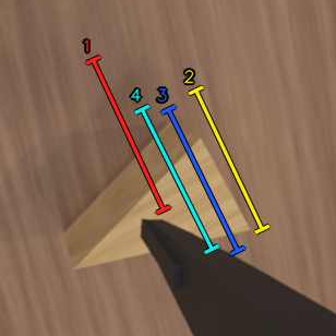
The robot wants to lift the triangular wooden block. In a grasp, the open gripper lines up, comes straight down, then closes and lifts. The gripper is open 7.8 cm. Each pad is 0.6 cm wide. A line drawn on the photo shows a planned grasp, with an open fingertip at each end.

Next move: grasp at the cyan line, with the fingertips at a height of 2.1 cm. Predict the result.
It's held firmly, and lifts cleanly.
